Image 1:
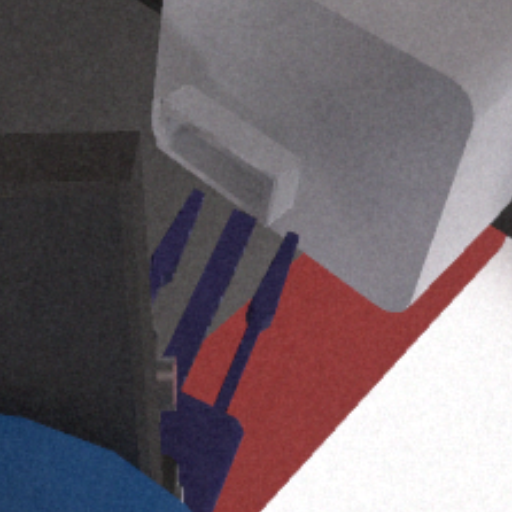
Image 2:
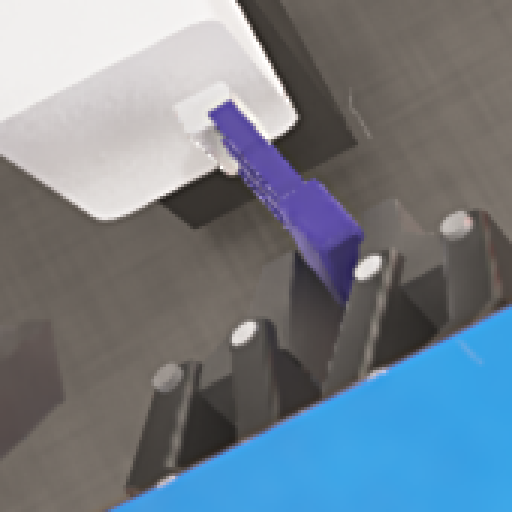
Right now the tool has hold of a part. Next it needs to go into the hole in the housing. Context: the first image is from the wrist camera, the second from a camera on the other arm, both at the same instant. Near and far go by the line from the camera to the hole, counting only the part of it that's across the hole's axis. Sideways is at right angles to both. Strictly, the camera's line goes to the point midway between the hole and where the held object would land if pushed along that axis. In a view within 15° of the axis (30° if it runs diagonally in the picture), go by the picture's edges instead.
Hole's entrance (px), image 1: [211, 162]
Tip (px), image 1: [243, 220]
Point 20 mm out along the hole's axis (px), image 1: [111, 232]
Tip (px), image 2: [235, 137]
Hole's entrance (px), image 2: [233, 144]
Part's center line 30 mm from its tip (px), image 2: [324, 238]
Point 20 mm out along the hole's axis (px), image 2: [283, 238]
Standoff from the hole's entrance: 3 mm
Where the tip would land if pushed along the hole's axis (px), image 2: [226, 121]
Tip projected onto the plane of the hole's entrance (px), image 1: [259, 208]
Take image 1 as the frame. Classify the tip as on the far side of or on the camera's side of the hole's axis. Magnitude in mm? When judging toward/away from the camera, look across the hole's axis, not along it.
Camera's side, 3 mm
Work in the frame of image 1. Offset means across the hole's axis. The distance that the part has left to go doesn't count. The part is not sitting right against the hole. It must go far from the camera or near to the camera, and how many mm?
Far from the camera, by 3 mm.
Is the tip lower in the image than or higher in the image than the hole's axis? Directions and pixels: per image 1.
Lower
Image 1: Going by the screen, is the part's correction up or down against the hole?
The correction is up on the screen.
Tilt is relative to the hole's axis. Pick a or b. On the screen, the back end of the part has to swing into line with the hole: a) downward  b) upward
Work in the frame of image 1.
b
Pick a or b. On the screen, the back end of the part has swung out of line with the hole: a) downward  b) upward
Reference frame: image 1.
a
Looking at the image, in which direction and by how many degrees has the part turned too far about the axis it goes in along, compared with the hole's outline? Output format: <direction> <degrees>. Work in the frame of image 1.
clockwise 9
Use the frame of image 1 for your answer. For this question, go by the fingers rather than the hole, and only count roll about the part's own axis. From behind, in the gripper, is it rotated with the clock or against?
with
